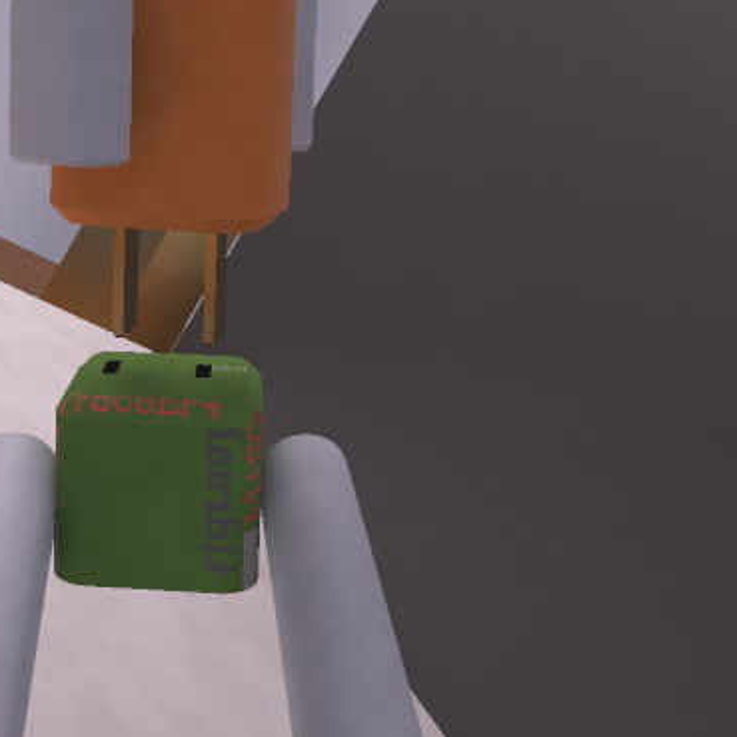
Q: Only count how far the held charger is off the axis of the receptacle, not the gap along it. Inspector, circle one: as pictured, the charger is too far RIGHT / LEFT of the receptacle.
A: Right
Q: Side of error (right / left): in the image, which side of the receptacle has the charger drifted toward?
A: Right
